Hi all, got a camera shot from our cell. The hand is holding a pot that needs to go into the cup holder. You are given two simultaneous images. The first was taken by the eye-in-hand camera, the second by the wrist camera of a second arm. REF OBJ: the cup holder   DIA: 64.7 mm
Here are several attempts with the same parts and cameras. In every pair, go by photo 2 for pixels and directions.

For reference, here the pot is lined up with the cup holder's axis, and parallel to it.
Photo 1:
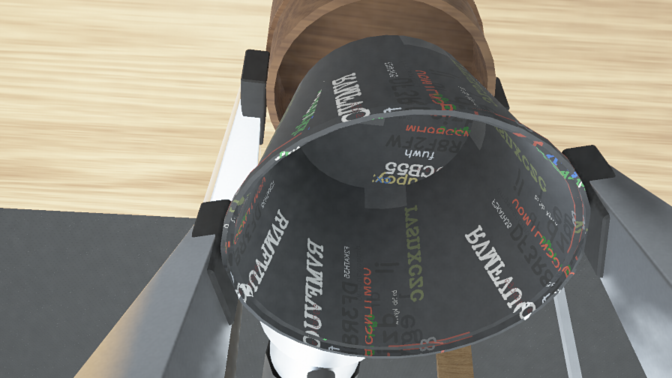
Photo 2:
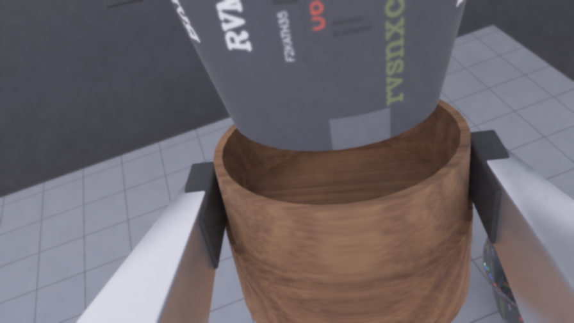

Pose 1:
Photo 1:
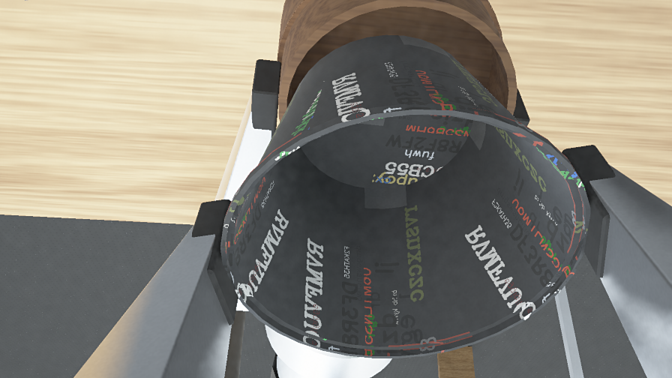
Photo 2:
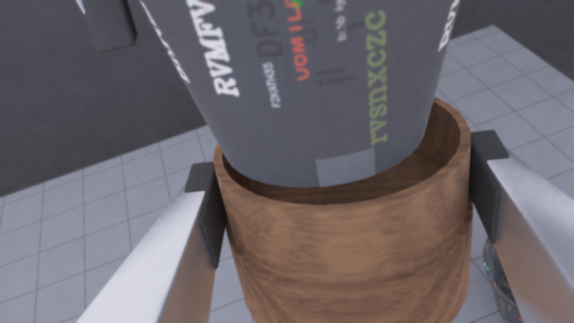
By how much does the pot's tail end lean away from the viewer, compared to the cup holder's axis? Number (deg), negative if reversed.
0
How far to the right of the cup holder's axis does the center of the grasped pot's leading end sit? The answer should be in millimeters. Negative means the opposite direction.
-3.9
